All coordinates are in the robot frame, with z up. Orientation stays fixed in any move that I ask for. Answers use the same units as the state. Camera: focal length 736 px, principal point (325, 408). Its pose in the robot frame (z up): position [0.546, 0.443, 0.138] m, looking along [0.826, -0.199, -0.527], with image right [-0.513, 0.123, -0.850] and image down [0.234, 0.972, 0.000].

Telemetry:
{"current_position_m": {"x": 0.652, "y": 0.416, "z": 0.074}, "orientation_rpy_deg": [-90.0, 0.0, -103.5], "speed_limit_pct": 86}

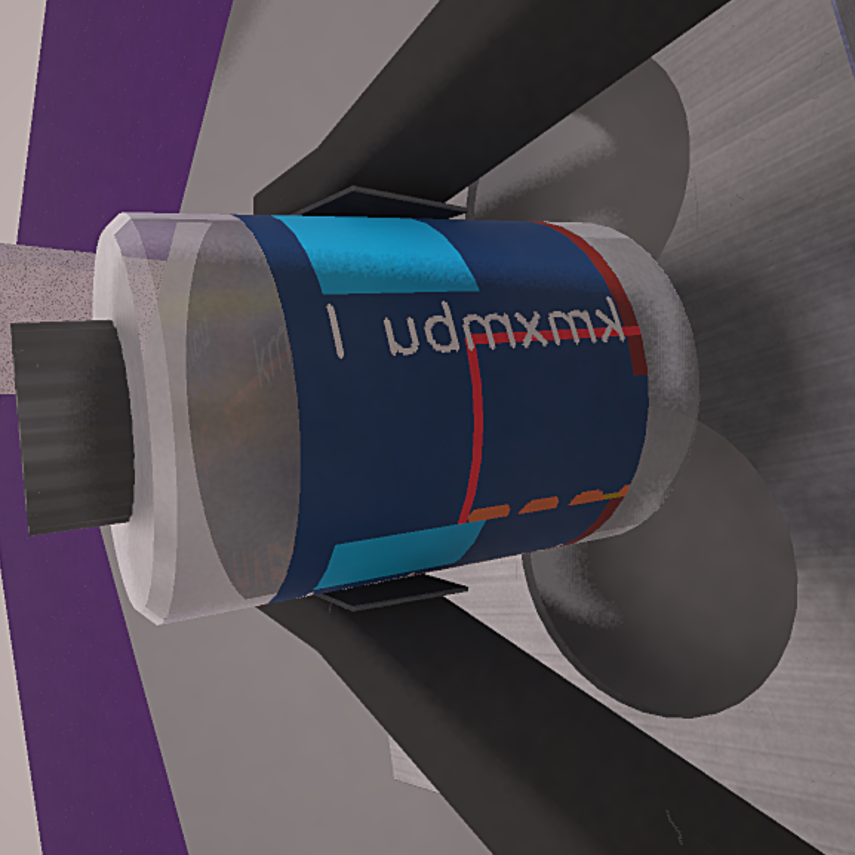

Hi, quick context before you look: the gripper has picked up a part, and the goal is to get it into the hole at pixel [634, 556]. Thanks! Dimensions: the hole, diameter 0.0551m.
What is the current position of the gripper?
{"x": 0.652, "y": 0.416, "z": 0.074}
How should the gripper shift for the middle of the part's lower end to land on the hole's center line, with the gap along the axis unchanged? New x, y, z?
{"x": 0.657, "y": 0.447, "z": 0.074}
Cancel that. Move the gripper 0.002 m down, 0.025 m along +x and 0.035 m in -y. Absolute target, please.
{"x": 0.677, "y": 0.381, "z": 0.072}
